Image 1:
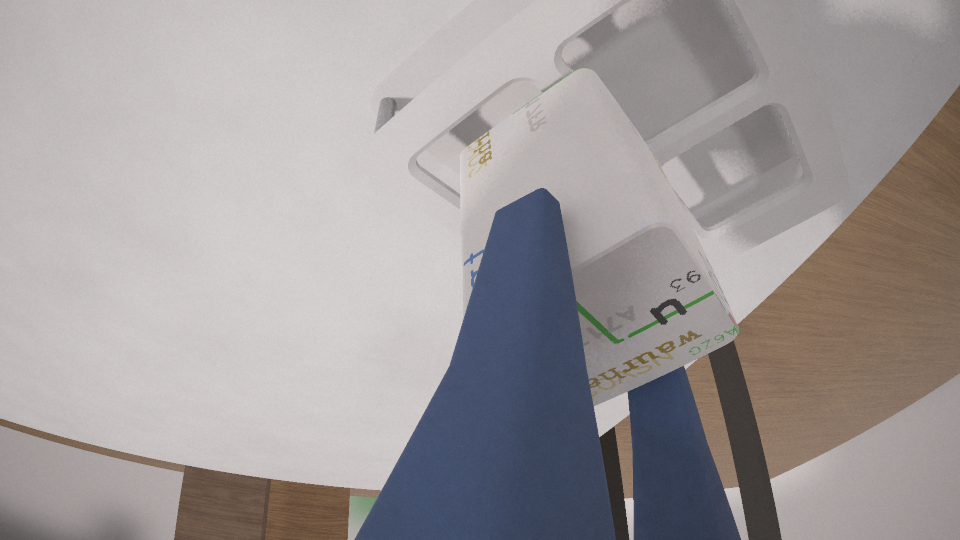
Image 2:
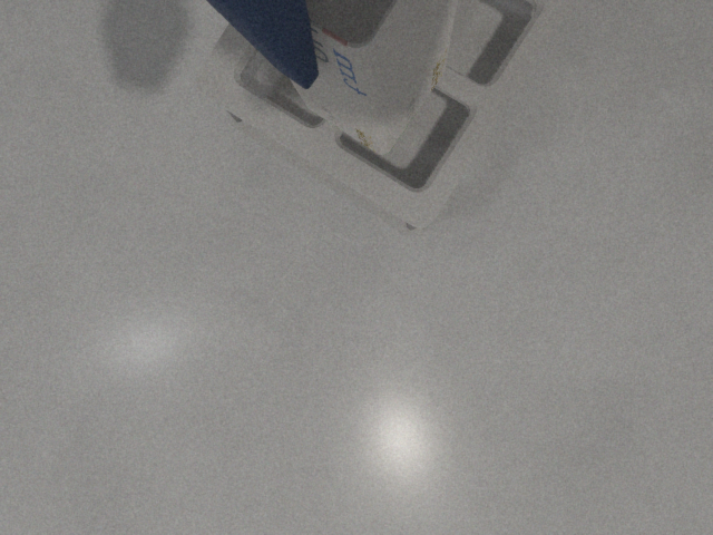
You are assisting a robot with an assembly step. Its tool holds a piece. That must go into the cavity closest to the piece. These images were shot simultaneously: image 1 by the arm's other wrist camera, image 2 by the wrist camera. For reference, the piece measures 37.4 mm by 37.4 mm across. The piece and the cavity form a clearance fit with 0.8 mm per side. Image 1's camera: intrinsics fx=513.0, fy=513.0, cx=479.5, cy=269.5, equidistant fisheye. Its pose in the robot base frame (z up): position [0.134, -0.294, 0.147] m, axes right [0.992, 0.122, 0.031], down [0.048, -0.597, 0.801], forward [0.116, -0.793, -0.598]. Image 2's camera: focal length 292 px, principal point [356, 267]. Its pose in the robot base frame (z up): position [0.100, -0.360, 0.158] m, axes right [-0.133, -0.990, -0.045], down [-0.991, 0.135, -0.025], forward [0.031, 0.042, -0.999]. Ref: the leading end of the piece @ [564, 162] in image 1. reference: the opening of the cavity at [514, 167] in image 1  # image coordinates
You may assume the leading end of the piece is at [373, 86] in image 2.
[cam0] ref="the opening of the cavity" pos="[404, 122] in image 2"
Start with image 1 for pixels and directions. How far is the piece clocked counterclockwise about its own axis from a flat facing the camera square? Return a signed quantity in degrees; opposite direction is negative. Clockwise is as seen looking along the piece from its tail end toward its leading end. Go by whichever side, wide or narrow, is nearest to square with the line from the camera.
20
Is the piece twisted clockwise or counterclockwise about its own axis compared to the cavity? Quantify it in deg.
Clockwise, 3°
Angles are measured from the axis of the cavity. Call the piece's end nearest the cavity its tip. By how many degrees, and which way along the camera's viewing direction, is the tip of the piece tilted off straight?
7° away from the camera
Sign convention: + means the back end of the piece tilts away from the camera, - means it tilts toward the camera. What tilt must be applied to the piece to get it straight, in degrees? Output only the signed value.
+7
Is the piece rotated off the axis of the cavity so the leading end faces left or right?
Left
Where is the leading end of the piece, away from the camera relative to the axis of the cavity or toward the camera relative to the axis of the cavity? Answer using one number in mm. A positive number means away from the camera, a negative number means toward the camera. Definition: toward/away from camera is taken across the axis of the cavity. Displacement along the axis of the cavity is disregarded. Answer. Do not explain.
-7.4
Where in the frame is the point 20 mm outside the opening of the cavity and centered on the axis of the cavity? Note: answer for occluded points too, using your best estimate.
[520, 223]
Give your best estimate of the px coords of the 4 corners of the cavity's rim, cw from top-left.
[408, 166], [524, 78], [614, 170], [506, 235]
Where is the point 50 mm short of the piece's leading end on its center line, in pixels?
[611, 329]
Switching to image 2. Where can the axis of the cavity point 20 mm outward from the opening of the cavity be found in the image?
[412, 89]
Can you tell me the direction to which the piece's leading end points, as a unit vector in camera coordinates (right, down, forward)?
[0.18, 0.00, 0.98]
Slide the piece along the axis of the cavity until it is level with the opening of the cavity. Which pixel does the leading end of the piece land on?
[372, 102]
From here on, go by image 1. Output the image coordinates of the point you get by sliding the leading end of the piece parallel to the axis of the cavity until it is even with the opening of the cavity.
[559, 138]
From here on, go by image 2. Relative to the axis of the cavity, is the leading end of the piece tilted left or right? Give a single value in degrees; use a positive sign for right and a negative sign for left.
7
